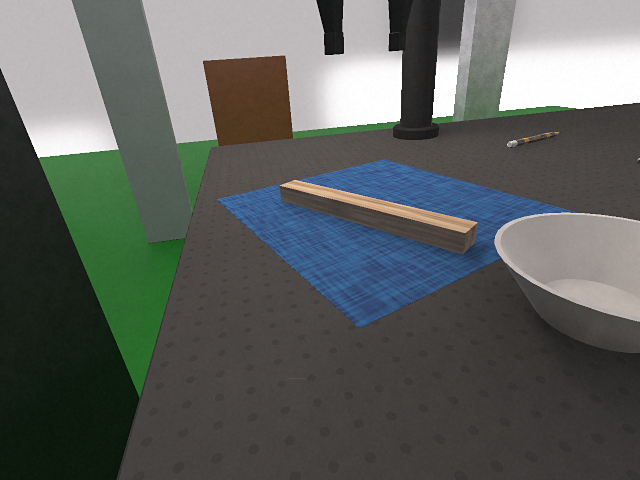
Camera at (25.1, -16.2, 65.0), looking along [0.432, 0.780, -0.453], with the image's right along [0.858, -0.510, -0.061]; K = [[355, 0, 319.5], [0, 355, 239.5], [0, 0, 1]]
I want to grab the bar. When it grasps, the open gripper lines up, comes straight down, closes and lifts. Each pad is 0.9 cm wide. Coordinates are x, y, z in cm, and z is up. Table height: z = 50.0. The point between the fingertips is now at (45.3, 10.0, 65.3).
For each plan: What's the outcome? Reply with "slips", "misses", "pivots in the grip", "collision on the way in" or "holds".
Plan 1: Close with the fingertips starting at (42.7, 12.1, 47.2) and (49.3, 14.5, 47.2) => collision on the way in
